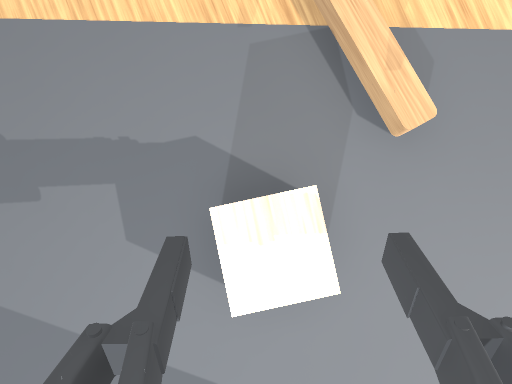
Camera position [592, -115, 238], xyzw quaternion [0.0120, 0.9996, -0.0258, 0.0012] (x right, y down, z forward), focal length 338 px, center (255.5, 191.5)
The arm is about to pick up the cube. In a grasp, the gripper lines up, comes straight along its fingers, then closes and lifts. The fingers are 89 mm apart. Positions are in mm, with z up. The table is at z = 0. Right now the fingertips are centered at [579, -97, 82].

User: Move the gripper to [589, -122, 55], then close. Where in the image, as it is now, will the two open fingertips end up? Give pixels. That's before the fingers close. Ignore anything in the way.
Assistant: [180, 197] and [345, 195]

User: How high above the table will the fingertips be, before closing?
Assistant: 55 mm

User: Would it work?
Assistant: Yes

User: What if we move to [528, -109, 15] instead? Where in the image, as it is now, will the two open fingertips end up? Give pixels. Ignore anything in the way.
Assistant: [287, 218] and [423, 215]

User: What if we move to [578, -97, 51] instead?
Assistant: [201, 243] and [364, 241]

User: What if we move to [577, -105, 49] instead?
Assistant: [204, 227] and [364, 225]

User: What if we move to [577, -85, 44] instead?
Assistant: [207, 263] and [364, 261]

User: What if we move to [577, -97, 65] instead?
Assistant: [199, 246] and [375, 243]

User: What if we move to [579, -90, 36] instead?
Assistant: [205, 252] and [356, 250]

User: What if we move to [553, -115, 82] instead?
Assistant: [245, 208] and [439, 205]
